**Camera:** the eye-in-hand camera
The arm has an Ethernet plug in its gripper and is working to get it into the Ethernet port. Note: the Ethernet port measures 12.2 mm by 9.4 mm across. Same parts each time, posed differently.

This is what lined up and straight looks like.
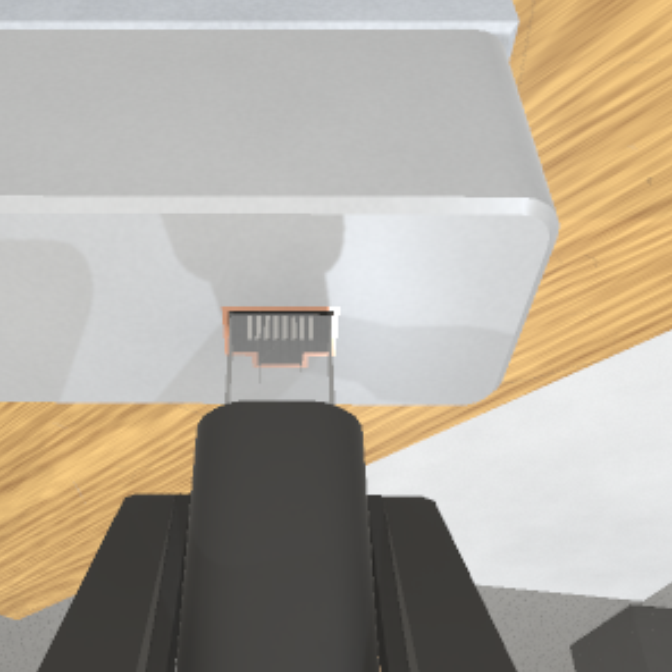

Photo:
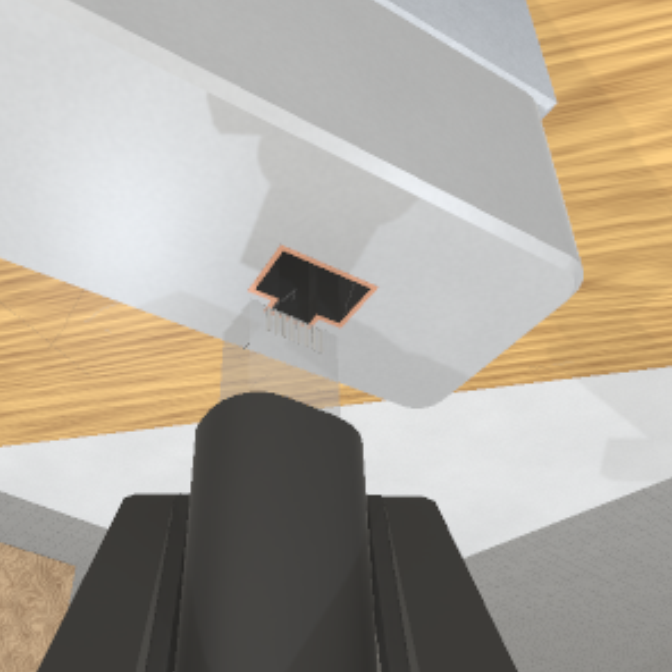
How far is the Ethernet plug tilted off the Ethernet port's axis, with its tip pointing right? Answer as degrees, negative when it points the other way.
-0.9
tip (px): [280, 333]
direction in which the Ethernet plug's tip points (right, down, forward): [0.02, -0.82, 0.58]
